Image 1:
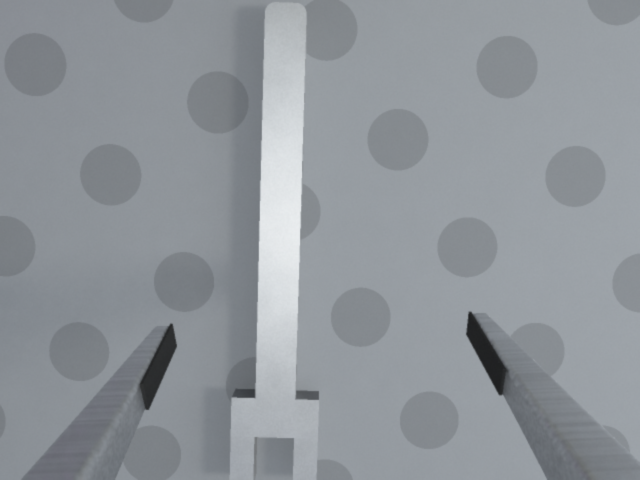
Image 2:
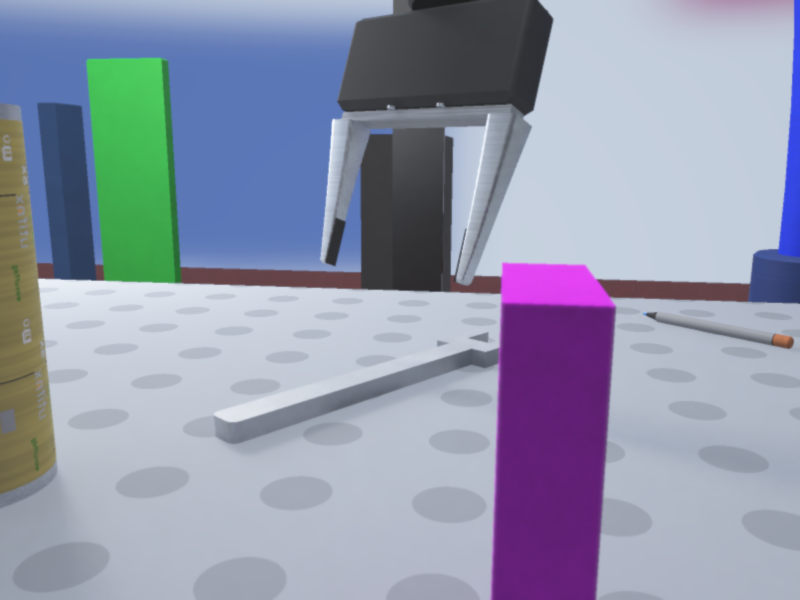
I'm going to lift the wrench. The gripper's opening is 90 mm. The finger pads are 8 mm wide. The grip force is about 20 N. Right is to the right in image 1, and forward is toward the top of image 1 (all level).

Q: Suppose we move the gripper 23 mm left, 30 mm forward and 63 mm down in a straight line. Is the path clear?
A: No.
